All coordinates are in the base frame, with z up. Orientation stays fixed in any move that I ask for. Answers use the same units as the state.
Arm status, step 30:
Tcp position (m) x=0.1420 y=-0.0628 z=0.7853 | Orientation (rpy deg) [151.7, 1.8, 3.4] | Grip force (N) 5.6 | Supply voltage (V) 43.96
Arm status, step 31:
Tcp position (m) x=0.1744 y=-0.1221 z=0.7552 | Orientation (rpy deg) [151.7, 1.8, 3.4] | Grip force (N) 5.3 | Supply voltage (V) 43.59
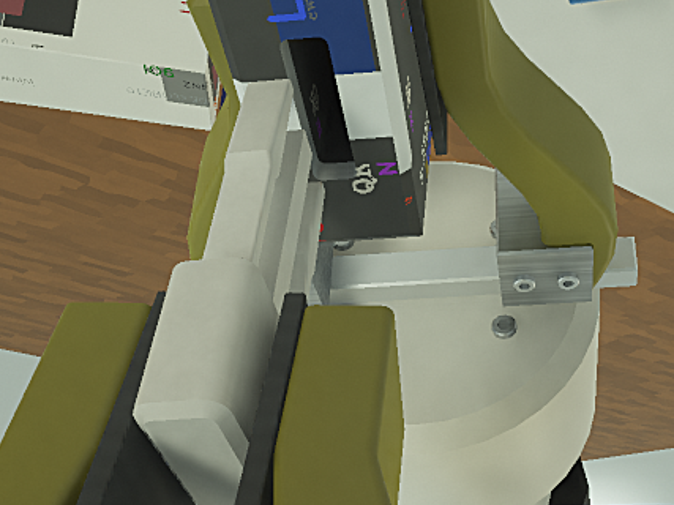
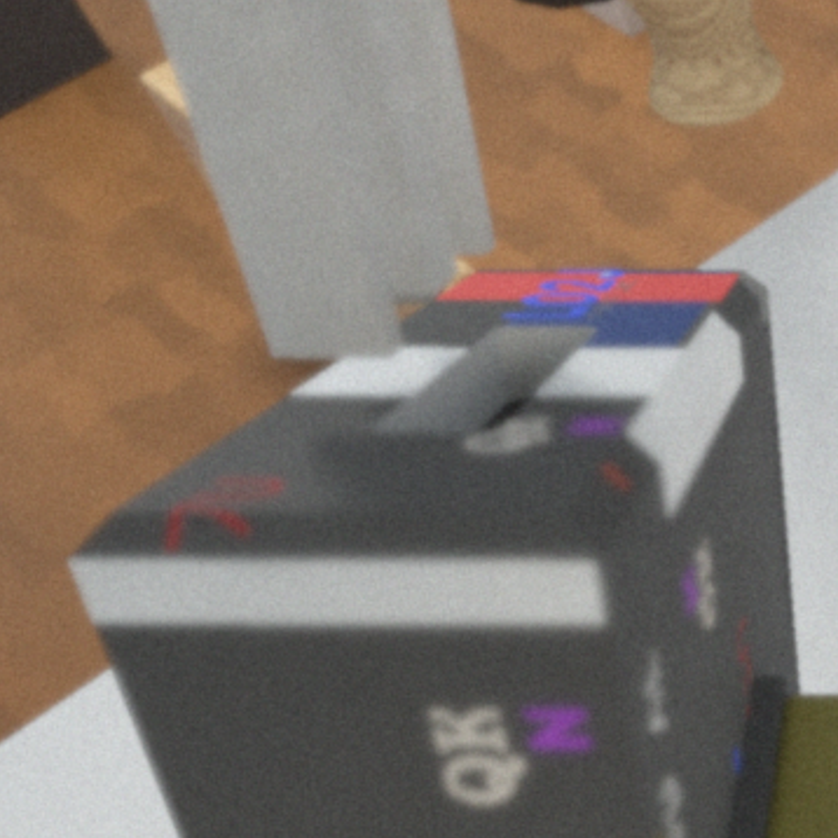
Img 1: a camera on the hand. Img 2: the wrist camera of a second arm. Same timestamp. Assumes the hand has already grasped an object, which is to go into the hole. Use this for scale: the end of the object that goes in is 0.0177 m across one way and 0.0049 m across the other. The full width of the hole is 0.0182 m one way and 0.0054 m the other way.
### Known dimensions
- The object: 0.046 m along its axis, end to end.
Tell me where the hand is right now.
x=0.1744 y=-0.1221 z=0.7552

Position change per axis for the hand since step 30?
x=0.0324 y=-0.0593 z=-0.0301
